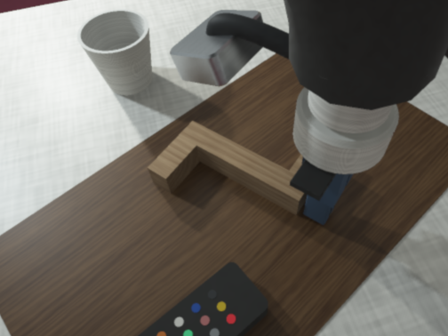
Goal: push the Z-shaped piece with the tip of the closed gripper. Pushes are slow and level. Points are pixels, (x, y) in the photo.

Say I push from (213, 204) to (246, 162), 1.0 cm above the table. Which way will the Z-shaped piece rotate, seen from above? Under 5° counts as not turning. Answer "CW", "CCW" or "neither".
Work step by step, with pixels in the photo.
In the photo, it goes mostly up.
The center of mass is at (242, 165).
The push's line passes through the center of mass.
Pushing up, through the center of mass, slides it with almost no turn.
Answer: neither
